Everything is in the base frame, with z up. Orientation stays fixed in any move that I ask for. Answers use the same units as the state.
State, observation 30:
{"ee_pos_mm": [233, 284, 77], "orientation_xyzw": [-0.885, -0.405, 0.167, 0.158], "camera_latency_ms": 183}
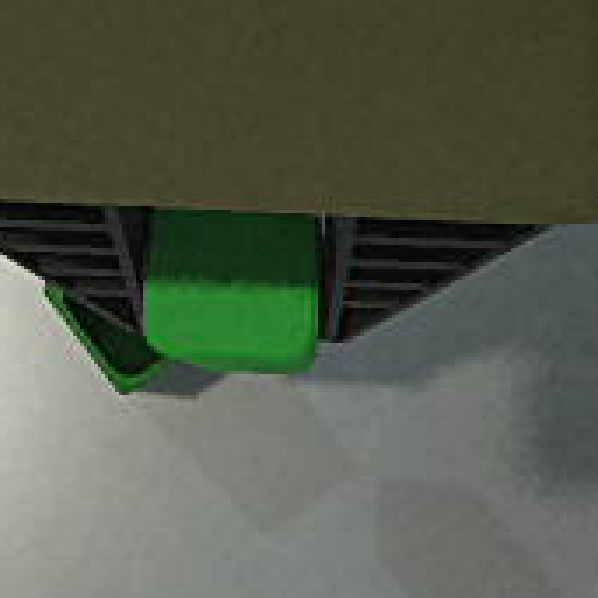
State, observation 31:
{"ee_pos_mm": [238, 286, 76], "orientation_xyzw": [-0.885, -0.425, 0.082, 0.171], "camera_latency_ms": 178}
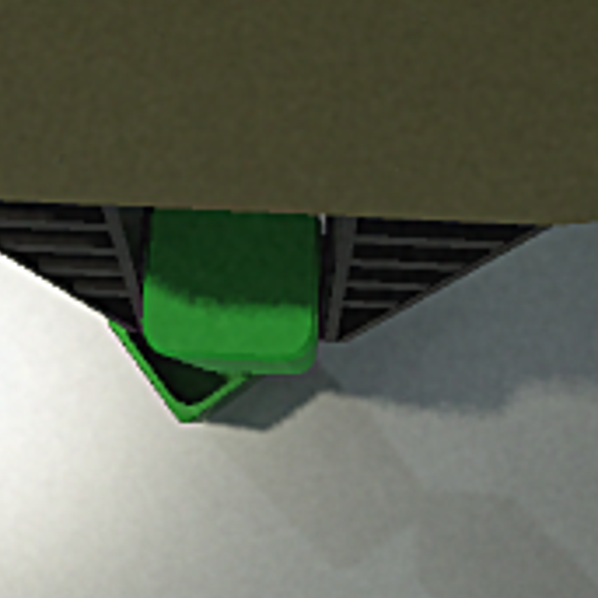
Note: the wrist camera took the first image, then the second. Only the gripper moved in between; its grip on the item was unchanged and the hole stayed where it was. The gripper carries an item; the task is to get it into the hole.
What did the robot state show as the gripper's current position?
[238, 286, 76]
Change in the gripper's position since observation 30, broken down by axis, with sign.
[5, 2, -1]
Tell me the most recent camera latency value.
178 ms
